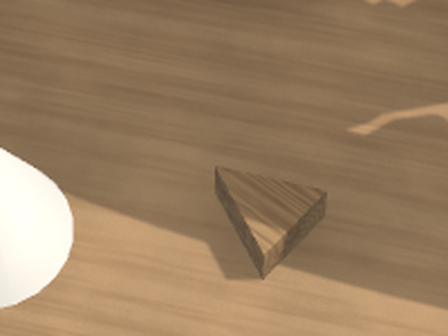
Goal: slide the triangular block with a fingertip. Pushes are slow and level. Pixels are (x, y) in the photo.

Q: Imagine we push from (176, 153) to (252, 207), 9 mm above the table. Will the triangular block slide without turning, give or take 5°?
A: Yes.
